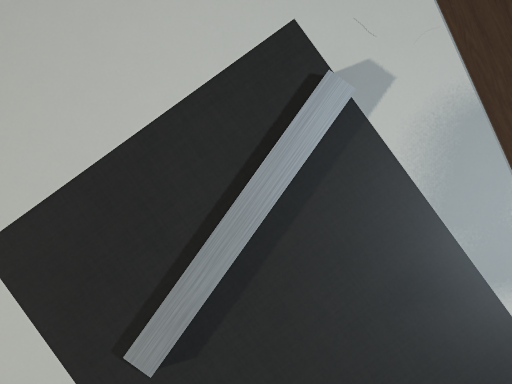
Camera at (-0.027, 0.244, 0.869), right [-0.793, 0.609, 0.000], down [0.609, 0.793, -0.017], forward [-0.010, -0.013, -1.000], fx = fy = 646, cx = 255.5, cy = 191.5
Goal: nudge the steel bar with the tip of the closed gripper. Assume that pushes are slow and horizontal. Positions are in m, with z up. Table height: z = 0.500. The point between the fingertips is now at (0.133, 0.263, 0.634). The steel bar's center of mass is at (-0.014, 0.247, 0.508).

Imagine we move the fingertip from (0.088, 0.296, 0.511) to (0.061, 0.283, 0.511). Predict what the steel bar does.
It slides along with almost no turn.
